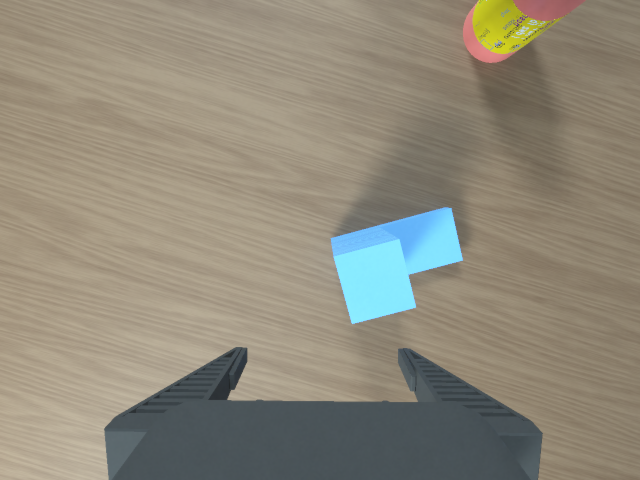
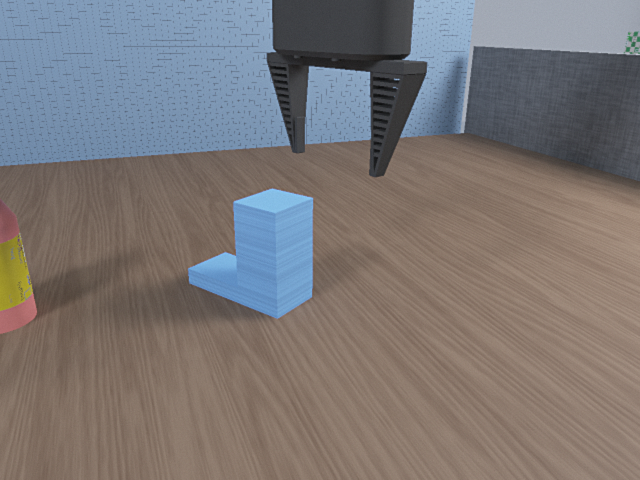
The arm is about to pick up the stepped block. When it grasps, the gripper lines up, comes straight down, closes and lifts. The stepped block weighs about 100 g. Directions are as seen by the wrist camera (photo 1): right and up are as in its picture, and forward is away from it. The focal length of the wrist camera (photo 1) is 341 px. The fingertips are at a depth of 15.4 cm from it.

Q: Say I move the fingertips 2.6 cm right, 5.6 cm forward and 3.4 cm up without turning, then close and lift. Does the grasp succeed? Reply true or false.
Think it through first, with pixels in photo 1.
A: Open fingertips: (308, 268) and (419, 268)
Their height above the table: 3.7 cm
Way in: clear.
The fingers overlap it by 3.5 cm from their tips.
Width at the pads: 3.6 cm
Once gripped, the pads press on it about 15° from head-on.
Weight: about 100 g
Center of mass: (377, 262), 0.9 cm horizontally from the middle of where it's gripped
The pads can hold that.
Answer: true

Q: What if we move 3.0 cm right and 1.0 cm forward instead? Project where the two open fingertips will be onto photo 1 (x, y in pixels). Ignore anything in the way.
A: (314, 347) and (456, 348)

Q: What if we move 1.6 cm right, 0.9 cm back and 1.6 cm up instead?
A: (279, 323) and (438, 325)

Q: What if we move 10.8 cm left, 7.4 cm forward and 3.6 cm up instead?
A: (109, 262) and (210, 263)

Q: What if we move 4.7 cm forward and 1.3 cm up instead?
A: (264, 305) and (379, 305)

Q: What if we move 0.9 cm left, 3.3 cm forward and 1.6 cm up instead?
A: (244, 304) and (368, 305)

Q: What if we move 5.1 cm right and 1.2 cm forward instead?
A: (356, 346) and (496, 347)

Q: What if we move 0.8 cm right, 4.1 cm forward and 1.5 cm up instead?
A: (276, 304) and (395, 305)

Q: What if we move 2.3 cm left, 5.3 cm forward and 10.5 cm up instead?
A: (227, 151) and (339, 152)
